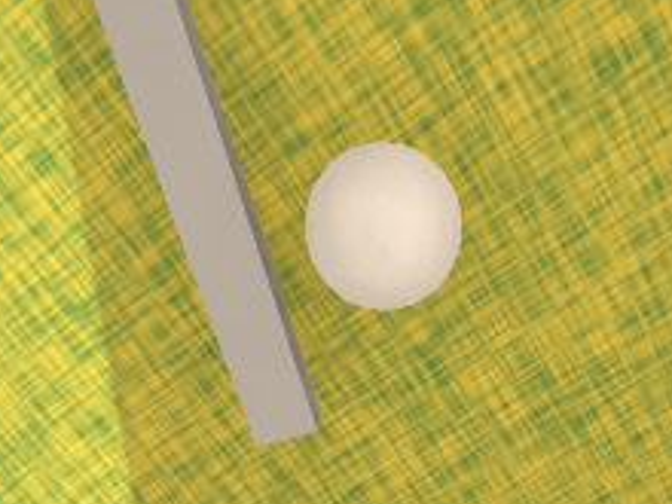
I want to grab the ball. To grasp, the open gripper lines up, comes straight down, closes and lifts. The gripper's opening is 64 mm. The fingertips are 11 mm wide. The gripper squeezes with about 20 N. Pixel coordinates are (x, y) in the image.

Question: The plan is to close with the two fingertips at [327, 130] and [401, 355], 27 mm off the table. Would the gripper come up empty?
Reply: No
